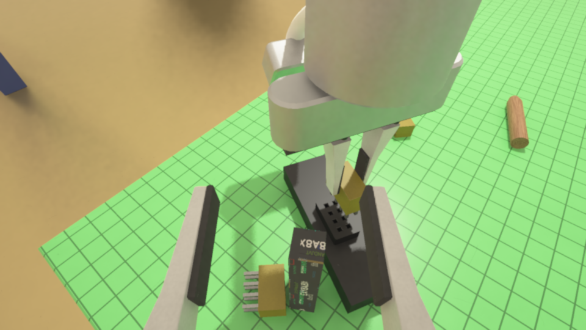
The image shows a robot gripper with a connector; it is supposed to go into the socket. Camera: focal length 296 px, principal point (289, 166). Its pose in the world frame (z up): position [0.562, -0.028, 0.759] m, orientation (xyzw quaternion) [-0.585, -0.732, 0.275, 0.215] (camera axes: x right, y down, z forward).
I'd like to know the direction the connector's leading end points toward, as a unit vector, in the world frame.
[0.00, 0.00, -1.00]
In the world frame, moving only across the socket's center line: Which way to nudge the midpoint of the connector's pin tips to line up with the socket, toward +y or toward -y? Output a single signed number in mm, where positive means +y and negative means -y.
-2.9
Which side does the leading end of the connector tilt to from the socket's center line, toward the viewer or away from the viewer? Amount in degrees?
0°
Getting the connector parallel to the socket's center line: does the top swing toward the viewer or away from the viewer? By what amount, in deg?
0°
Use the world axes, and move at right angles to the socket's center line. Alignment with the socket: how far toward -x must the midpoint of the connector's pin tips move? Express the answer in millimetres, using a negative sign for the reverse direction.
-4.9
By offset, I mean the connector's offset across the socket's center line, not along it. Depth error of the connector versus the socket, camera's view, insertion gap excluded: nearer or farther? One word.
farther
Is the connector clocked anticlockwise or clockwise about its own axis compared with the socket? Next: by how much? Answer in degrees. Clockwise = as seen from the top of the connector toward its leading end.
Anticlockwise, 1°
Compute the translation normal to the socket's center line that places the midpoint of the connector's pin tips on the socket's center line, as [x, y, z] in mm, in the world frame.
[4.9, -2.9, 0.0]
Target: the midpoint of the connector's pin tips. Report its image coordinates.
(343, 203)
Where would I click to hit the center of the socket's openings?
(337, 215)
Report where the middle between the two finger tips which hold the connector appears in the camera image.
(346, 185)
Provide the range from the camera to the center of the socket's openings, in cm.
25.0 cm
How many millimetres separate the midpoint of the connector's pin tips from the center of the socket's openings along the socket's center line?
11.3 mm
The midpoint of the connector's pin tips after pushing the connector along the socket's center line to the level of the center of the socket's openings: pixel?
(341, 211)
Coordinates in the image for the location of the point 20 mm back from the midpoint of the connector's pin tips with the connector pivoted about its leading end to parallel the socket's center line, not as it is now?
(346, 188)
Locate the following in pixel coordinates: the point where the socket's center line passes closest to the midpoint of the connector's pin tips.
(338, 207)
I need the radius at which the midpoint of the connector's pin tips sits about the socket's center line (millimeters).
5.6 mm
